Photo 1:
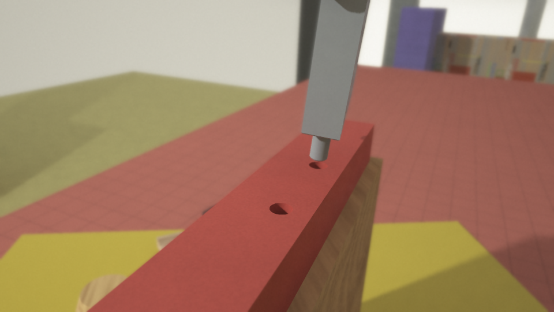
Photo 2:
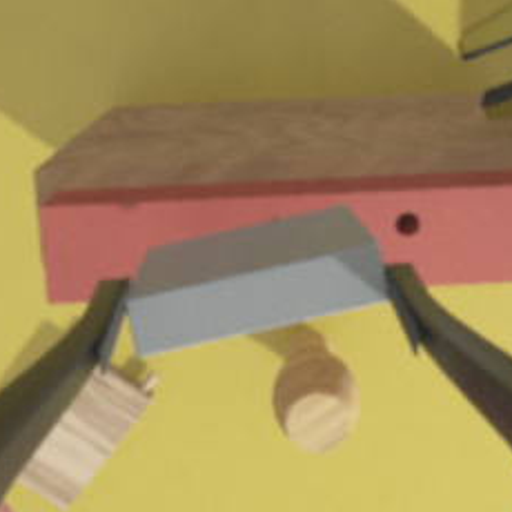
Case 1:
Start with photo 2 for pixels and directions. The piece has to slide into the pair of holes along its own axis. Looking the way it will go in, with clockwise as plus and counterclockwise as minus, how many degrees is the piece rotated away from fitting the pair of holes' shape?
-9°
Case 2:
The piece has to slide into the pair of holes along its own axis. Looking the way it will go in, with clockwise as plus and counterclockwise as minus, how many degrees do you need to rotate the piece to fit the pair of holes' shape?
+9°
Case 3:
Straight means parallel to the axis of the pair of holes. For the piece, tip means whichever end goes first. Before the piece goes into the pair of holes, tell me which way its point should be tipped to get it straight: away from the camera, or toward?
Toward
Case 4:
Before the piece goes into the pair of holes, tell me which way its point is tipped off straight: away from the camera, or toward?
Away
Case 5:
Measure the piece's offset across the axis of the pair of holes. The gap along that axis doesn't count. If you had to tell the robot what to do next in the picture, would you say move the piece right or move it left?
I'd say move it right.
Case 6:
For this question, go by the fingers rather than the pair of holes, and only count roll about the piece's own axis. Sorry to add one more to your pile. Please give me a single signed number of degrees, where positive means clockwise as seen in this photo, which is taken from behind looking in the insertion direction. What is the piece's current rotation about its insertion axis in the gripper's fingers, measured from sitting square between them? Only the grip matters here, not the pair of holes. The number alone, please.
-9
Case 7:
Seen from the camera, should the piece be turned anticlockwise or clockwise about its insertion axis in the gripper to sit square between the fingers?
Clockwise
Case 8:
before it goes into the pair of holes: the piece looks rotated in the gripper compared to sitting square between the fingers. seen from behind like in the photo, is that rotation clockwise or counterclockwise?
counterclockwise
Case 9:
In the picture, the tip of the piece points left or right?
left
